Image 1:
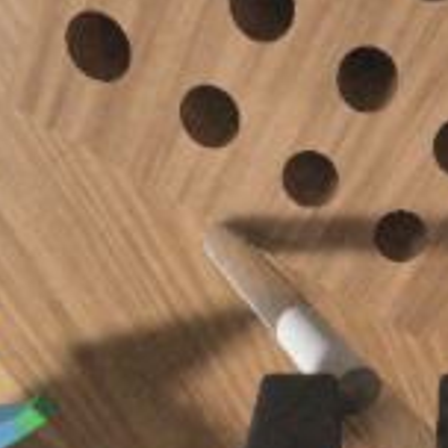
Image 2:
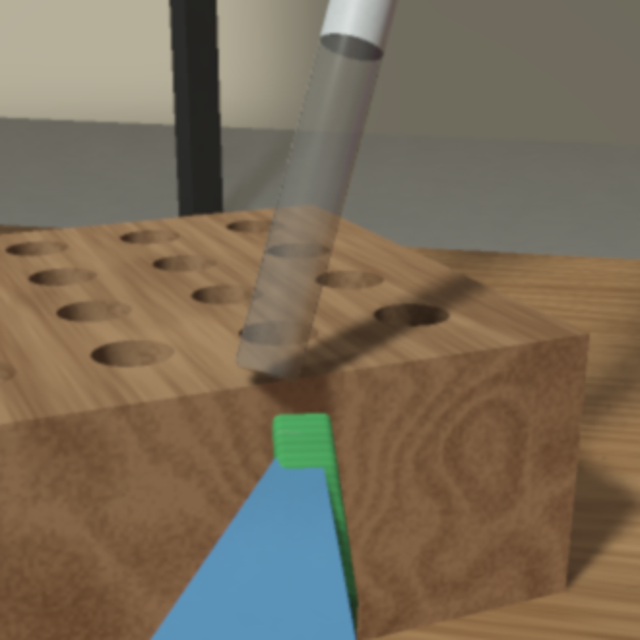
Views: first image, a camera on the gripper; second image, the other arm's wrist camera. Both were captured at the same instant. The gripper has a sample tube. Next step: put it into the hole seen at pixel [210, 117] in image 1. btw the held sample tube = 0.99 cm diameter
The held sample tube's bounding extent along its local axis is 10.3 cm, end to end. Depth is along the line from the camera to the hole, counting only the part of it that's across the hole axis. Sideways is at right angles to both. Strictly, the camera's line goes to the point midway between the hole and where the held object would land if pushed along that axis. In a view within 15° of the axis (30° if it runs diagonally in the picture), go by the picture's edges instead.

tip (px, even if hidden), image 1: (220, 238)
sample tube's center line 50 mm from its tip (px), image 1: (297, 325)
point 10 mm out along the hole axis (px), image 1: (201, 129)
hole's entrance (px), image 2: (132, 353)
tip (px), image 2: (265, 374)
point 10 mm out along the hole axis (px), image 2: (128, 294)
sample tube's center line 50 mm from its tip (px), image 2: (349, 55)
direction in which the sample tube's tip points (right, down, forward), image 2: [-0.25, 0.97, -0.02]
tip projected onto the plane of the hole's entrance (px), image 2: (265, 387)
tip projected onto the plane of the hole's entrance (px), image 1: (222, 235)

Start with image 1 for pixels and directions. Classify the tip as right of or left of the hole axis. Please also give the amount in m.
right, 0.0151 m

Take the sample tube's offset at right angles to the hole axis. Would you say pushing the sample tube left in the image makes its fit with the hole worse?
No

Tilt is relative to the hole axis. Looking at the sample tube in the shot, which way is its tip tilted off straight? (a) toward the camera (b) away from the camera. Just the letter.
b

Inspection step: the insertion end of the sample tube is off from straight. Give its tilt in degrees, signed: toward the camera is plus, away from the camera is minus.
-17°

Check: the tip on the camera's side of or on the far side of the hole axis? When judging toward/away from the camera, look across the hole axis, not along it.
far side

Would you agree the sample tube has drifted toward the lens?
No

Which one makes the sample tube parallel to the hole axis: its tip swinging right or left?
right
